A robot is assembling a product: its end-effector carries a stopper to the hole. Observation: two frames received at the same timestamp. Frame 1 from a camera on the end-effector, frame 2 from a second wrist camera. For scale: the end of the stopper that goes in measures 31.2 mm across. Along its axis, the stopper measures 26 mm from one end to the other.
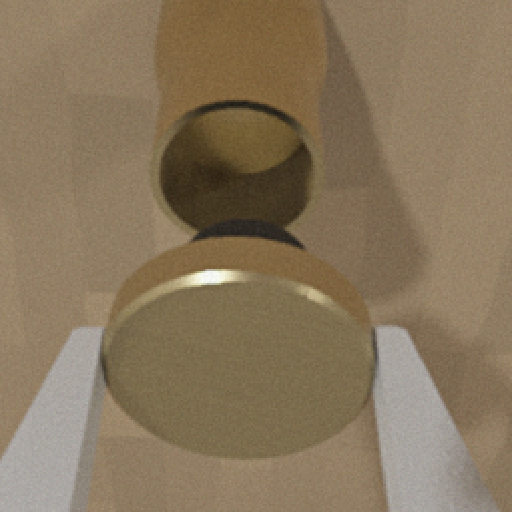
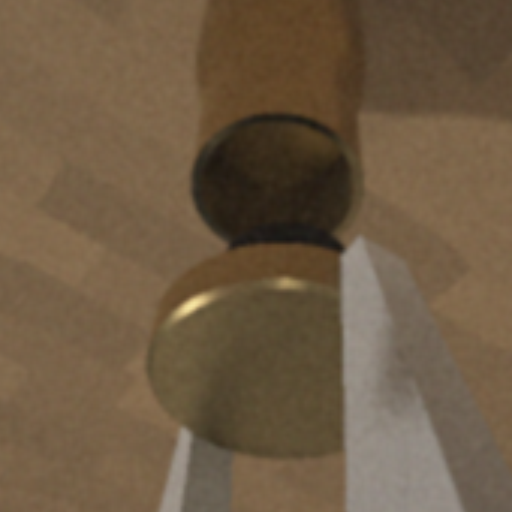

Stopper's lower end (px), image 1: (246, 271)
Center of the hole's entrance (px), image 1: (237, 179)
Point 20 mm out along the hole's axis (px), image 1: (235, 241)
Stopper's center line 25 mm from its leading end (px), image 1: (238, 374)
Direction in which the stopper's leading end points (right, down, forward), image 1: [0.04, -0.70, 0.71]
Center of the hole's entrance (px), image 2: (277, 190)
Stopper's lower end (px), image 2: (287, 273)
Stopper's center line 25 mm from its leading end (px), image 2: (282, 378)
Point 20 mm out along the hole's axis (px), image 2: (276, 252)
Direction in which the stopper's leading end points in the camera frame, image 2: [0.02, -0.72, 0.69]
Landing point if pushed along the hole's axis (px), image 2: (288, 186)
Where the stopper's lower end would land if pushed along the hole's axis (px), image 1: (247, 184)
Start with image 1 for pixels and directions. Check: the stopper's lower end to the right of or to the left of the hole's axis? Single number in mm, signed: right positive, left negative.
2.0
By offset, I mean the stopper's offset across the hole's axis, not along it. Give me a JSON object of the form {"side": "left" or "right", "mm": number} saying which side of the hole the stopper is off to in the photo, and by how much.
{"side": "right", "mm": 2.0}
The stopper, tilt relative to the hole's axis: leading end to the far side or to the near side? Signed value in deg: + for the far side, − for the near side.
0
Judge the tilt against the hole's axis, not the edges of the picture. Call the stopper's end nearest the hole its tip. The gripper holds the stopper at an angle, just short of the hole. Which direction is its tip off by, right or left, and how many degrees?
Right, 2 degrees
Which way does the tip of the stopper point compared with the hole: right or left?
Right
